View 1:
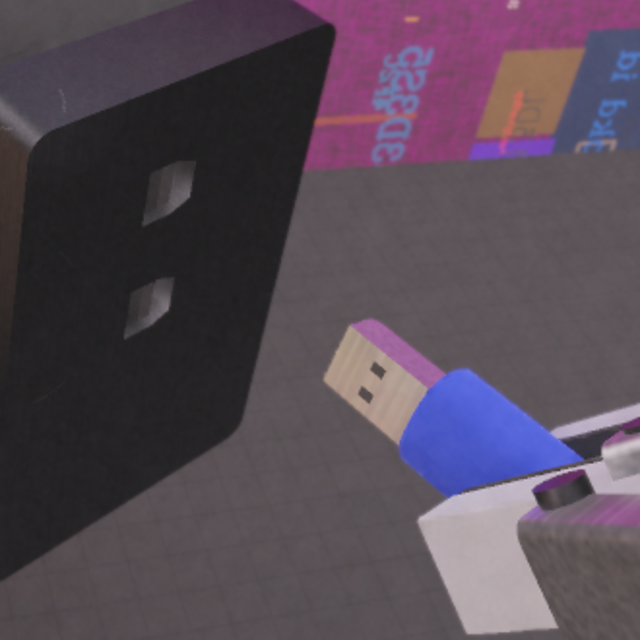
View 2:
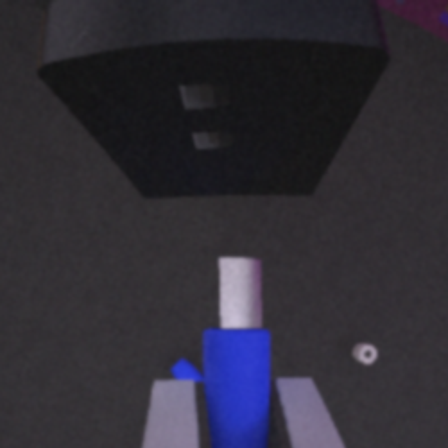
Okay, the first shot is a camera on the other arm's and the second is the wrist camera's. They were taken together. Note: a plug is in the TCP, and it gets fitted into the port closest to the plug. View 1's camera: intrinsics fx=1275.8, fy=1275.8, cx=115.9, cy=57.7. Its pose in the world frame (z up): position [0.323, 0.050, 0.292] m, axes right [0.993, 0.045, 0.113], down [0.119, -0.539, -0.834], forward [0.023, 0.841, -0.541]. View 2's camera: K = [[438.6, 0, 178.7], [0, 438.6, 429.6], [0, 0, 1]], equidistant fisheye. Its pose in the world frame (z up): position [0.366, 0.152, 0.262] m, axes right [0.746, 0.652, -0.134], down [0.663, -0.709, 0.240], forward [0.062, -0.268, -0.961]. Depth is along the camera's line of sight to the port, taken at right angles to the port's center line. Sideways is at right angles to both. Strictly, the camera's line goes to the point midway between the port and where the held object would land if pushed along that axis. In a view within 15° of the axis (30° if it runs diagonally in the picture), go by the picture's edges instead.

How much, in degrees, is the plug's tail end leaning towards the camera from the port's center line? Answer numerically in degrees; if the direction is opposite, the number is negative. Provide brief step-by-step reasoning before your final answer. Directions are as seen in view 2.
If it were straight, the plug would be seen about 82° from end-on
It's seen about 82° from end-on
Its tail end leans 82 - 82 = 0°
Final answer: 0

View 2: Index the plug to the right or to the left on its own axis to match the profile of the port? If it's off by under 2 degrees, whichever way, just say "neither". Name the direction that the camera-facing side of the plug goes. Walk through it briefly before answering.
Across its leading end, its midline runs from (213, 259) to (254, 261)
Matched to the port, that would run from (213, 260) to (256, 260)
So it's rolled about 17° to the right
Final answer: Left

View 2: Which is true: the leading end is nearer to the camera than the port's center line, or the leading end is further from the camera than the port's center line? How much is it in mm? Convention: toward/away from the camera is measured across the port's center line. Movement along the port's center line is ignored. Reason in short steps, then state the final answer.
View 2: leading end at (234, 260), port at (206, 96)
View 1: leading end at (352, 345), port at (169, 189)
Let g be the gap along the axis, d the offset away from view 2's camera, and s the offset to the right in view 2
s ≈ 3.8 mm
In view 2 it looks 27.9 mm out along the axis: 0.87 g + 0.49 d - 0.01 s = 27.9
In view 1 it looks 0.6 mm across the axis (down is positive): 0.71 d - 0.7 s = 0.6
Solving: g = 29.5 mm, d = 4.6 mm
Final answer: Further, 4.6 mm

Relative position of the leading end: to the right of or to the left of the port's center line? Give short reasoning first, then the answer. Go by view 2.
Leading end at (234, 260), port at (206, 96)
Gap along the axis ≈ 29.5 mm
Pushed straight in, it lands at (228, 107)
Its miss has a component of 21.6 px to the right
Scale that way ≈ 5.75 px/mm
Offset = 21.6 / 5.75 = 3.8 mm
Final answer: Right
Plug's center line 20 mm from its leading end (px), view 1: (490, 459)
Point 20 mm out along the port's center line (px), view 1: (281, 280)
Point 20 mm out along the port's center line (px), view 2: (210, 200)
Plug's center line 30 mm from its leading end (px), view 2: (235, 431)
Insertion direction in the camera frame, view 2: [-0.02, -0.97, -0.24]
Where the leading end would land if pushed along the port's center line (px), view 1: (185, 208)
